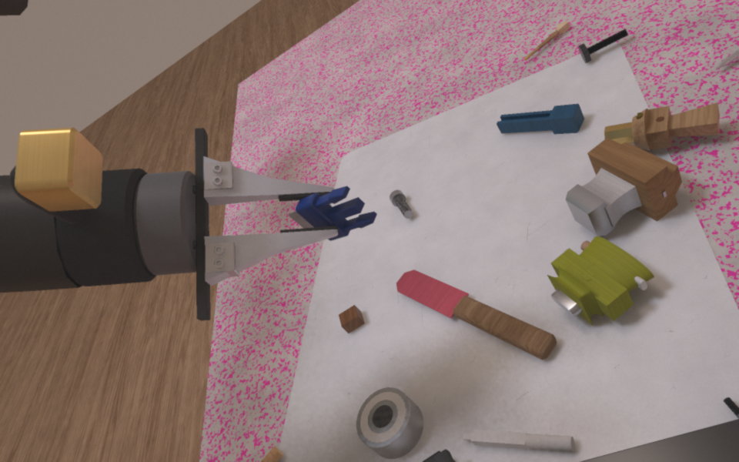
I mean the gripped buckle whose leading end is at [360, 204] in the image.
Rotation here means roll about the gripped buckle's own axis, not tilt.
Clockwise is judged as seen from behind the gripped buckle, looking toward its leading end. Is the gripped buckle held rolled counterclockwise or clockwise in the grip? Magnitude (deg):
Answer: counterclockwise, 31 deg
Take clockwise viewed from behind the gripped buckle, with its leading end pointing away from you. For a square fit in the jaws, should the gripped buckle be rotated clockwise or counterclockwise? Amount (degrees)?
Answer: clockwise, 31 deg
